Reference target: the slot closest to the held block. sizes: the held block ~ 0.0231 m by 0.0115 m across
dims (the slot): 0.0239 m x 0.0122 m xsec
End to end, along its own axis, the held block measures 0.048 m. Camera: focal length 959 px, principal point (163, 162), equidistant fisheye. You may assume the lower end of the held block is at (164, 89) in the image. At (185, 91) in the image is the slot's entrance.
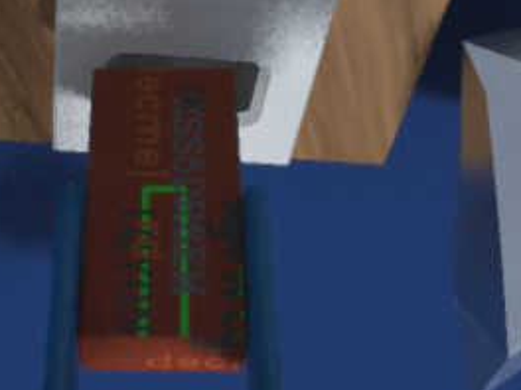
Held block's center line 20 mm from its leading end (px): (163, 189)
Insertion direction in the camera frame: [0.00, -0.76, 0.65]
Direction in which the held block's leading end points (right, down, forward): [0.01, -0.81, 0.58]
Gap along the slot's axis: 1.6 mm
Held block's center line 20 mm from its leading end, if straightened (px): (164, 182)
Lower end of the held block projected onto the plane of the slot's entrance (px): (164, 82)

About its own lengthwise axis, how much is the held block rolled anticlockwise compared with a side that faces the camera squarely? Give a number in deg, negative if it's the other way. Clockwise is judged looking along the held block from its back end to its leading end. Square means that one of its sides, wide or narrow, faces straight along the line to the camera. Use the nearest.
0

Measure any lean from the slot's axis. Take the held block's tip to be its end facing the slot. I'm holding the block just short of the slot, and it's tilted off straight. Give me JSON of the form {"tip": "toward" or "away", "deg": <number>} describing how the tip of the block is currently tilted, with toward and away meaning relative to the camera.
{"tip": "toward", "deg": 5}

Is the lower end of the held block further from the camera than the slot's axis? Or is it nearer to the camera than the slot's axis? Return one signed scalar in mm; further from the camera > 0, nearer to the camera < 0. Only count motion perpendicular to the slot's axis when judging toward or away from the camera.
-2.1

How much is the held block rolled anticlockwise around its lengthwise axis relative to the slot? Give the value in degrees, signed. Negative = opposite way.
6

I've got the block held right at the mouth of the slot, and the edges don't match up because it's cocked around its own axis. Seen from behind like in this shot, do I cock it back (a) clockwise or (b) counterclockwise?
a
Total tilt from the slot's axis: 5°
